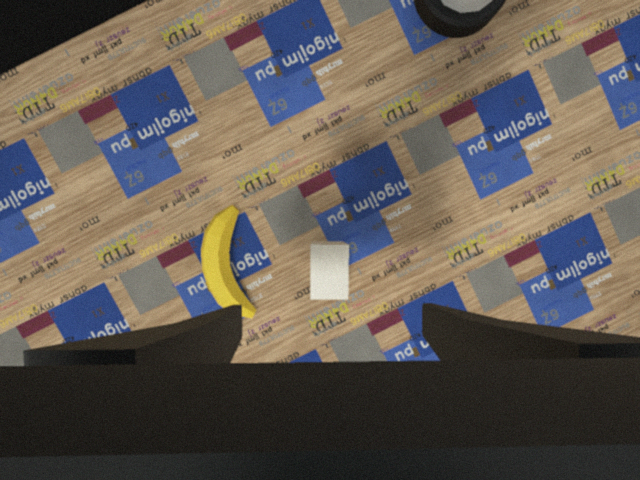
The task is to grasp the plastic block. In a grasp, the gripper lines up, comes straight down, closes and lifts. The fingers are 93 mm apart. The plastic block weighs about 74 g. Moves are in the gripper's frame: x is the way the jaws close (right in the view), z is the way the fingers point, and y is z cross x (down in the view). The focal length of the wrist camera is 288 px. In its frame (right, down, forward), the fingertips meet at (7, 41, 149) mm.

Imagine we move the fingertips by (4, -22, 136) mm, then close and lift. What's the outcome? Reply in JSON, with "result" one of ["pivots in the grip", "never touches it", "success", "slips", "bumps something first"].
{"result": "success"}
